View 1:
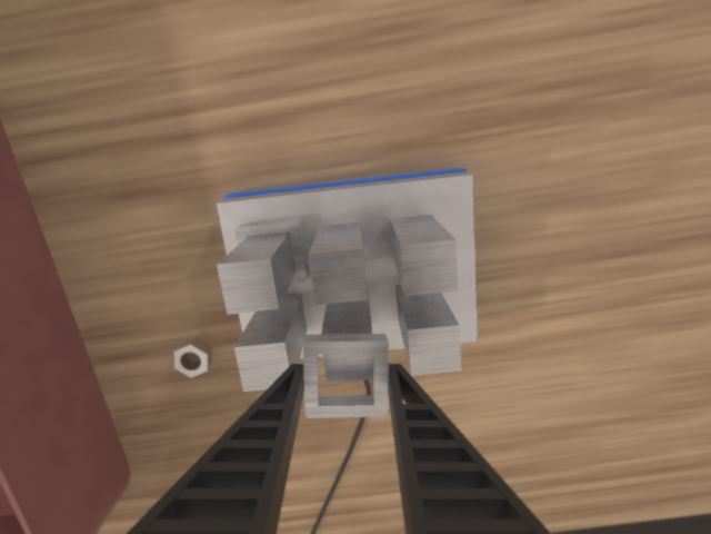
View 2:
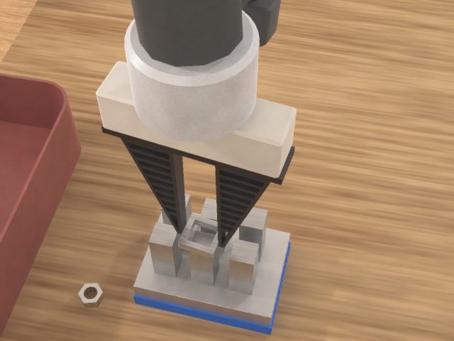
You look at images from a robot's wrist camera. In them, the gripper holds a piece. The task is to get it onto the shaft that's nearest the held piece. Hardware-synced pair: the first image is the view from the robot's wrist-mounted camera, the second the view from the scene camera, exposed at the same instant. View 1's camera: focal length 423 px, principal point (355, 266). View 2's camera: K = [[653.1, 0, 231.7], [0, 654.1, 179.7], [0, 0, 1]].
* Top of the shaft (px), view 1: (348, 359)
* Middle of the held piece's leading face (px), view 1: (346, 370)
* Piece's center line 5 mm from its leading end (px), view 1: (346, 378)
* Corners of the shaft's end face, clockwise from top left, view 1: (320, 338), (371, 333), (376, 379), (326, 383)
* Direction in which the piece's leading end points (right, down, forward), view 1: [-0.03, -0.24, 0.97]
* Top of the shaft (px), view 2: (203, 242)
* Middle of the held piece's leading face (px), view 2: (202, 238)
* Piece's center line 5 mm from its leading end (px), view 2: (202, 234)
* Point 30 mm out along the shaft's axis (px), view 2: (202, 218)
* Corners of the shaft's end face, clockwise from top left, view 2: (195, 230), (218, 235), (212, 255), (188, 250)
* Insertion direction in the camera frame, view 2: [-0.01, 0.60, 0.80]
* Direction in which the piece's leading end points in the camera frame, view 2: [-0.05, 0.63, 0.78]
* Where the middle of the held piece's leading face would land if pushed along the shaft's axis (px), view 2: (202, 243)
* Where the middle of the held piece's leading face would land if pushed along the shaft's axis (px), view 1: (346, 360)
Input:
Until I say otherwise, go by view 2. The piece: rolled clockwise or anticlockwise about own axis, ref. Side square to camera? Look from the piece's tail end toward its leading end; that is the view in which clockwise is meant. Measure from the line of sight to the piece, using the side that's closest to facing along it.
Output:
Clockwise
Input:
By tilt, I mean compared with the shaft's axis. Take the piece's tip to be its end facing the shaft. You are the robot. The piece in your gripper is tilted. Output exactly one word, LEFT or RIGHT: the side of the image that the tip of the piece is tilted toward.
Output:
LEFT
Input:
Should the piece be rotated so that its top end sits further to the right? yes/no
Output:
no
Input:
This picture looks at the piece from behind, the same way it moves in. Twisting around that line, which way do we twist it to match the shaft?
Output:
Counterclockwise.
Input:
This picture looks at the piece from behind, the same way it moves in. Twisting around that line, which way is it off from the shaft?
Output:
Clockwise.
